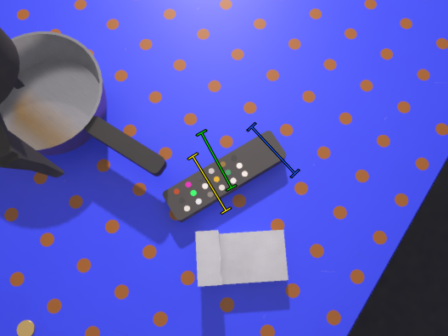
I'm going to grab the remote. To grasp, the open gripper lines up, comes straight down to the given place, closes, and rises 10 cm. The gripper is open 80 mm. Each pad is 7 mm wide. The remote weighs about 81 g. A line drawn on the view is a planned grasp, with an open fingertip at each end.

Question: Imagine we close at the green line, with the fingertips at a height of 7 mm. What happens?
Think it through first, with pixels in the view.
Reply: Open fingertips: (201, 132) and (231, 187)
Way in: a finger hits the remote at (233, 185).
Answer: A finger hits the remote on the way in.
